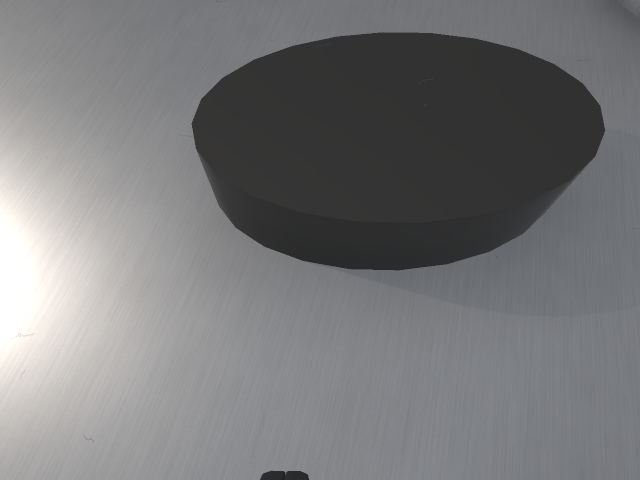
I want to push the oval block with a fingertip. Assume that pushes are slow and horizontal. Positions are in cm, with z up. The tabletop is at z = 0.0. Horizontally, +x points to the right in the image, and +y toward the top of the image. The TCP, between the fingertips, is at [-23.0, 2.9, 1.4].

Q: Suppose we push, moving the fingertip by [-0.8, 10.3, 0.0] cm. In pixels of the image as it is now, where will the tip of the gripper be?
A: [275, 173]

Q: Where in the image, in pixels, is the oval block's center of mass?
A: [390, 148]

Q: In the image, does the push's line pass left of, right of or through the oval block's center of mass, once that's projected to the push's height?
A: Left of it

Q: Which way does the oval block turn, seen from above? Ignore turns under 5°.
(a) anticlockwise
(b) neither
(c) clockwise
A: c
